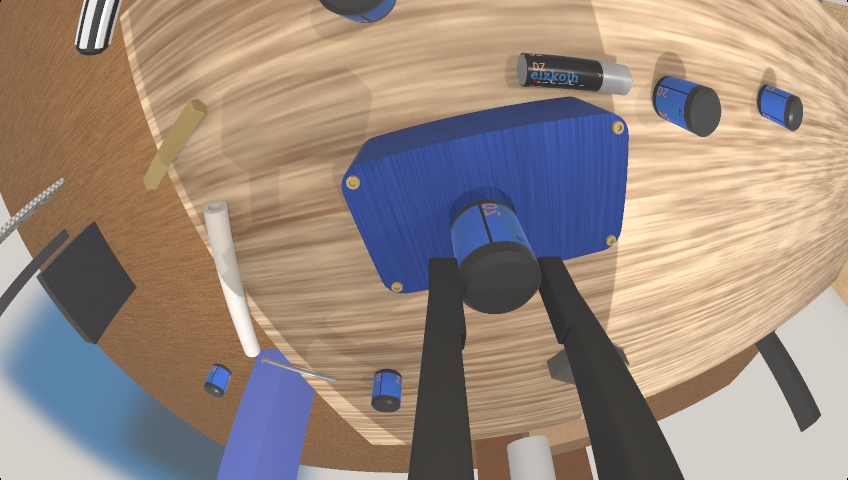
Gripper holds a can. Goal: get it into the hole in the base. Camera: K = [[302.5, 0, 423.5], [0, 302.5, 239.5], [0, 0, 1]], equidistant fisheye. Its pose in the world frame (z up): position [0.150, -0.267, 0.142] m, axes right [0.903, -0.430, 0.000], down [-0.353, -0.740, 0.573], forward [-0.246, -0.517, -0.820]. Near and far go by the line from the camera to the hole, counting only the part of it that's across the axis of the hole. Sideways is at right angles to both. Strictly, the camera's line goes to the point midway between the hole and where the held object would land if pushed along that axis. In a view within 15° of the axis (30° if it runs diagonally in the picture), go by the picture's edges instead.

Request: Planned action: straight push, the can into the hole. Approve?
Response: Yes. It's lined up and straight, so push it straight in.

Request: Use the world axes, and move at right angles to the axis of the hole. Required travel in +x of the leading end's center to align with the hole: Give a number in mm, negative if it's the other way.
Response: 1

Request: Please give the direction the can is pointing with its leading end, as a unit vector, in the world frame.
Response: [0.00, 0.00, -1.00]

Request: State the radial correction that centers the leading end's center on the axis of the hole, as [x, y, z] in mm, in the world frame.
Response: [0.5, -0.3, 0.0]

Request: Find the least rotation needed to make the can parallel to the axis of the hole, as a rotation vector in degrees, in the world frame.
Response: [0, 0, 0]

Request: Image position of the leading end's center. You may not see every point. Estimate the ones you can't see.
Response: (483, 226)

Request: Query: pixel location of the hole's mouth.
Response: (482, 217)

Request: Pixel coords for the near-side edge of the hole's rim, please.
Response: (473, 188)

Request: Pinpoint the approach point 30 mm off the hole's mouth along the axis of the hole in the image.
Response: (498, 270)

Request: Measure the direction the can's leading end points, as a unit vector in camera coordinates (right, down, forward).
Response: [0.00, -0.57, 0.82]

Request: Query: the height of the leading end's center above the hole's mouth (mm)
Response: 6 mm

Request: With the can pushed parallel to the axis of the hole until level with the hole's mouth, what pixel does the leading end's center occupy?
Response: (481, 217)

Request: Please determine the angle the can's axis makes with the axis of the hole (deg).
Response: 0°
